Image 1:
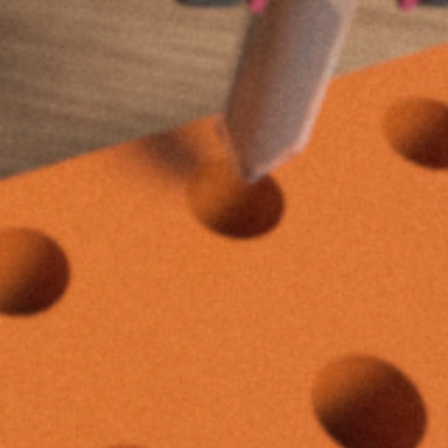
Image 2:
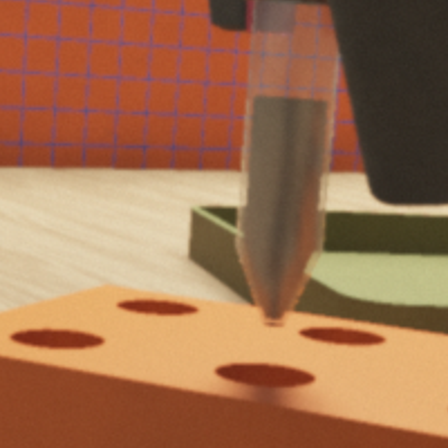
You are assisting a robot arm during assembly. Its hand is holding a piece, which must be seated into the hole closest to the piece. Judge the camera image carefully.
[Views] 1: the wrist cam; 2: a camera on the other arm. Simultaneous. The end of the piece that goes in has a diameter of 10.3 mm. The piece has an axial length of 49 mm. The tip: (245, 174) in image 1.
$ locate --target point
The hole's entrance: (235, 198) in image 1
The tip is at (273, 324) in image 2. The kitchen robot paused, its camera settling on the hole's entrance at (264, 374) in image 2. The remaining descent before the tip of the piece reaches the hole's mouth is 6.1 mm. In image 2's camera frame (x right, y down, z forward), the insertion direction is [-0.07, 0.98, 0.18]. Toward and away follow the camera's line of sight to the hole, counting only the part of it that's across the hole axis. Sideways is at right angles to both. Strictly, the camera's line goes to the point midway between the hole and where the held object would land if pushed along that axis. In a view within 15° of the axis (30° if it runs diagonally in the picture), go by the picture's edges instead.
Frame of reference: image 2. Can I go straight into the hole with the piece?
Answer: Yes. It's lined up and straight, so slide it straight in.
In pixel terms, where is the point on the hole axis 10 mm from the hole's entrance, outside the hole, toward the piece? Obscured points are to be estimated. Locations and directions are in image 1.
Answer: (250, 149)
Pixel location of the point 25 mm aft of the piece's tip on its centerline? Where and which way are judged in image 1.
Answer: (291, 29)
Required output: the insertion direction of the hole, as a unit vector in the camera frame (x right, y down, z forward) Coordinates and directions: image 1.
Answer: [-0.02, 0.65, 0.76]
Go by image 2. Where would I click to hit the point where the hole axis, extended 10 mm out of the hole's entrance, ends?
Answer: (271, 293)
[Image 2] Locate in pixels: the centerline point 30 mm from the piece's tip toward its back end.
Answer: (293, 73)
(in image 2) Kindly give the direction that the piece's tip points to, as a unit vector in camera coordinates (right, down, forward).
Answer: [-0.07, 0.98, 0.18]
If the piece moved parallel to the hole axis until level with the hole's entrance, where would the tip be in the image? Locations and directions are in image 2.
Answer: (269, 373)
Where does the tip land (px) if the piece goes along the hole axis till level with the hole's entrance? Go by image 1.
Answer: (236, 203)
